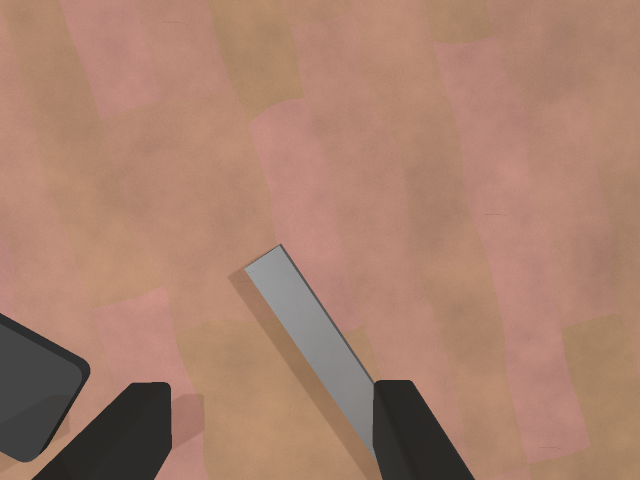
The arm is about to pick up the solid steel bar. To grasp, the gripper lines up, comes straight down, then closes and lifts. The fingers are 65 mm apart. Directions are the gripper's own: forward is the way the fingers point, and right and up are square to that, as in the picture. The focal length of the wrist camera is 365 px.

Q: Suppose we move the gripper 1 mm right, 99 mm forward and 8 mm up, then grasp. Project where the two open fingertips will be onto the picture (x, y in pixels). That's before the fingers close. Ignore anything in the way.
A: (234, 311) and (344, 310)

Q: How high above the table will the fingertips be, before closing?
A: 14 mm

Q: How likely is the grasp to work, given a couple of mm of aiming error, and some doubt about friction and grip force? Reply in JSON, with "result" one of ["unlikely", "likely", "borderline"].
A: {"result": "borderline"}

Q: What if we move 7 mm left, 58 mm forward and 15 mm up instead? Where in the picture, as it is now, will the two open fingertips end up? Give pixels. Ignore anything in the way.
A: (199, 320) and (335, 319)

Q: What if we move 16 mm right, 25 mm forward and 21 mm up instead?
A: (237, 328) and (403, 328)
